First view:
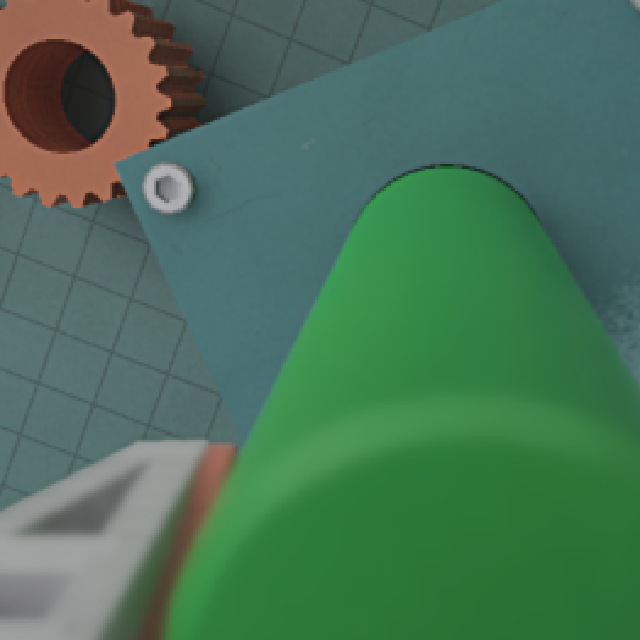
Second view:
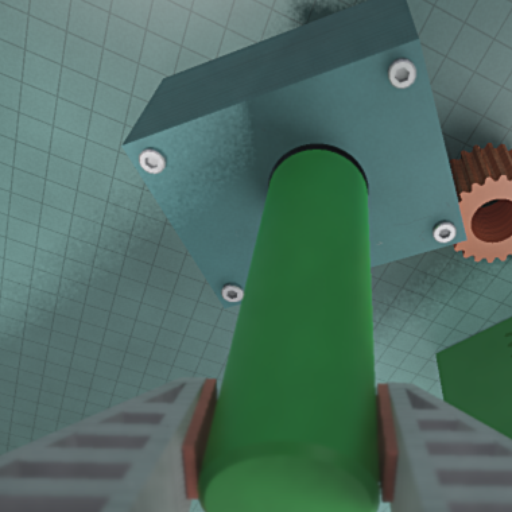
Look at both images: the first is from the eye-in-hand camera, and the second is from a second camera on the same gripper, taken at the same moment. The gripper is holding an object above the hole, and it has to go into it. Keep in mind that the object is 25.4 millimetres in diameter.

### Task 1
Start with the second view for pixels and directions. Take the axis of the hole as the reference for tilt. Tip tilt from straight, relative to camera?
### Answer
2° away from the camera.
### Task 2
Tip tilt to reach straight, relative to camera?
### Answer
2° toward the camera.
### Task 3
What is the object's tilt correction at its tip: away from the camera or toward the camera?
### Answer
The tip needs 2° toward the camera.
